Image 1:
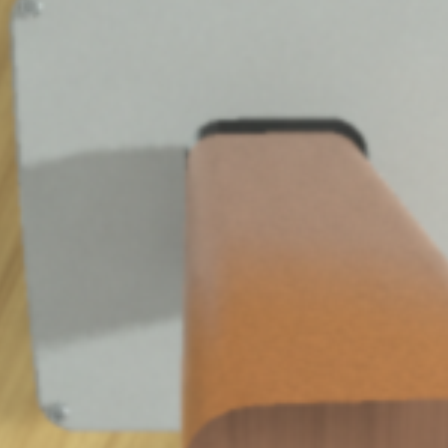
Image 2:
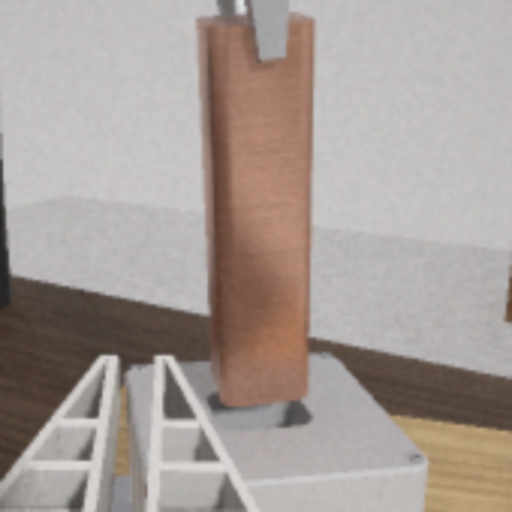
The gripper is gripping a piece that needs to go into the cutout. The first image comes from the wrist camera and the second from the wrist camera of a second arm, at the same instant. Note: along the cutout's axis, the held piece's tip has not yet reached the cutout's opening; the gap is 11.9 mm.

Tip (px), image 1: (274, 218)
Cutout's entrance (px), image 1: (277, 208)
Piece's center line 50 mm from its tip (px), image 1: (296, 290)
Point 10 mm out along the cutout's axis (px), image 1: (274, 216)
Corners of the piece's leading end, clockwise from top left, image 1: (185, 135), (361, 132), (358, 299), (189, 303)
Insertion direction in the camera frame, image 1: [0.04, -0.35, 0.93]
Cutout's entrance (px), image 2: (258, 407)
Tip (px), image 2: (258, 381)
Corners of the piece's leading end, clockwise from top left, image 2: (209, 364), (289, 355), (312, 398), (223, 409)
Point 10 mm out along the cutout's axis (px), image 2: (258, 385)
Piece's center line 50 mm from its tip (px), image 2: (256, 267)
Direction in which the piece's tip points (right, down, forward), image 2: [0.04, 0.90, 0.44]
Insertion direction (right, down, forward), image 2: [0.01, 0.95, 0.31]
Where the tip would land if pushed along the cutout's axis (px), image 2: (257, 407)
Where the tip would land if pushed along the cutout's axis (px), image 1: (277, 209)

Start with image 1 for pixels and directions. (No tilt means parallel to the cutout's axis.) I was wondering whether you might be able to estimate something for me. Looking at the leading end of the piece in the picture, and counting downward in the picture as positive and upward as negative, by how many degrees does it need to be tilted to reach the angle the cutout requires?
+3°

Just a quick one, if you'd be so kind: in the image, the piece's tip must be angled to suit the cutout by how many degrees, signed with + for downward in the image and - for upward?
+3°

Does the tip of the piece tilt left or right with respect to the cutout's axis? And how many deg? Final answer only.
Left, 7 degrees

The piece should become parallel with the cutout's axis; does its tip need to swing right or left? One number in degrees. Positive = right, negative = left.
7
